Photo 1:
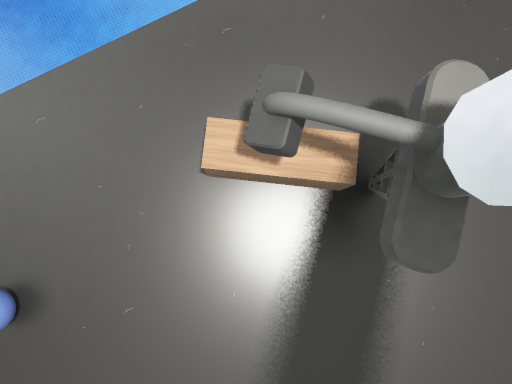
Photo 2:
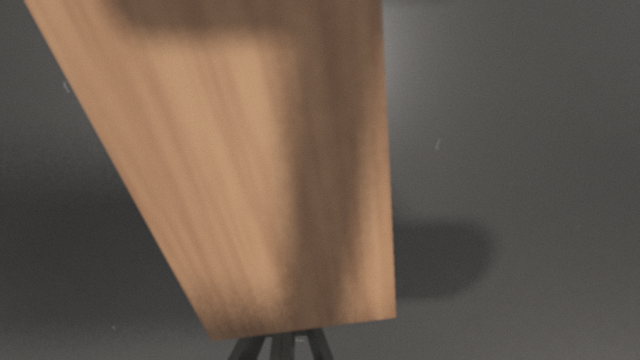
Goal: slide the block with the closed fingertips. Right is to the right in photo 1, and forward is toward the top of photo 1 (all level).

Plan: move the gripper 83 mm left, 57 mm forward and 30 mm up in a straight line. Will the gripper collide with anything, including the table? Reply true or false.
true
